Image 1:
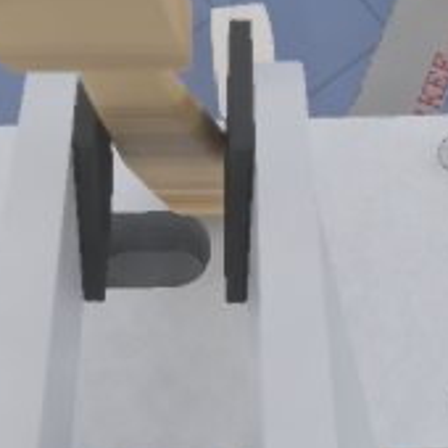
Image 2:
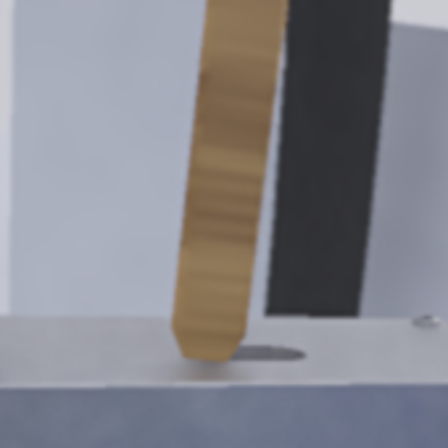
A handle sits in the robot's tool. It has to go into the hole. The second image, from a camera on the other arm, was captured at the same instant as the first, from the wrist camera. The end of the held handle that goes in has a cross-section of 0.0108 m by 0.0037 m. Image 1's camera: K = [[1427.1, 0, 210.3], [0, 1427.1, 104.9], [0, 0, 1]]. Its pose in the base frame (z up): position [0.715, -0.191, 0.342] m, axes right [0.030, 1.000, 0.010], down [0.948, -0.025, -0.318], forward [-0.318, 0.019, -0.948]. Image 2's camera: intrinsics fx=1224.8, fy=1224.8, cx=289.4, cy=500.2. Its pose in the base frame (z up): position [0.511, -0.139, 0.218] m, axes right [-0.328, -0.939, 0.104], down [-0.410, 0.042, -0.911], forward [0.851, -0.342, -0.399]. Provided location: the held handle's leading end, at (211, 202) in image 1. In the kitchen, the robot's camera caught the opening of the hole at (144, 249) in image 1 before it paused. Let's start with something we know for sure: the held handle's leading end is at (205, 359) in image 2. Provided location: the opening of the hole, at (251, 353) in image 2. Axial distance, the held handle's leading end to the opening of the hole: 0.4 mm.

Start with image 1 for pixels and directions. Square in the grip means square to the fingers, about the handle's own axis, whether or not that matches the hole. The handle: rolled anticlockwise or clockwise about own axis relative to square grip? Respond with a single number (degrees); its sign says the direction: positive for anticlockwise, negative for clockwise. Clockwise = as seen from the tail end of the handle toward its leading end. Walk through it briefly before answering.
Across its leading end, its midline runs from (186, 202) to (237, 202)
Square in the fingers, that would run from (186, 202) to (237, 202)
So it's rolled about 0°
Answer: 0
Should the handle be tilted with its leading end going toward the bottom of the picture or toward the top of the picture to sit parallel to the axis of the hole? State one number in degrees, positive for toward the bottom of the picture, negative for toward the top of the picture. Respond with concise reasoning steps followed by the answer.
Leading end at (211, 202)
50 mm back along its center line: (174, 147)
If it were straight, that would be at (218, 106)
The difference has a component of 40.3 px toward the bottom of the picture
At about 10.5 px/mm, that's 40.3 / 10.5 = 3.8 mm
Its tail end leans asin(3.8 / 50) = 4° that way, so its leading end points toward the top of the picture
Answer: 4
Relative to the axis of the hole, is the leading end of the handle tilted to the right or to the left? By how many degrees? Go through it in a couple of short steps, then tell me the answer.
Leading end at (211, 202)
50 mm back along its center line: (174, 147)
If it were straight, that would be at (218, 106)
The difference has a component of 44.0 px to the left
At about 10.78 px/mm, that's 44.0 / 10.78 = 4.1 mm
Its tail end leans asin(4.1 / 50) = 5° that way, so its leading end points to the right
Answer: Right, 5°
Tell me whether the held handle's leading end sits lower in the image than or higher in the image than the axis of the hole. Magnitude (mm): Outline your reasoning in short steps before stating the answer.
Leading end at (211, 202), hole at (144, 249)
Gap along the axis ≈ 0.4 mm
Pushed straight in, it lands at (211, 203)
Its miss has a component of 46.3 px toward the top of the picture
Scale that way ≈ 7.82 px/mm
Offset = 46.3 / 7.82 = 5.9 mm
Answer: Higher, 5.9 mm
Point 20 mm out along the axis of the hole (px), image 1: (138, 223)
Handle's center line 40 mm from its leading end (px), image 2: (240, 60)
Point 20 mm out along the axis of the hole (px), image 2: (261, 214)
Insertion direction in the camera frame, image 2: [-0.08, 0.94, 0.33]
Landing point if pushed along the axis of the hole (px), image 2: (205, 362)
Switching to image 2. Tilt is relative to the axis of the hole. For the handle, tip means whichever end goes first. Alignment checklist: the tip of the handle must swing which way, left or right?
right
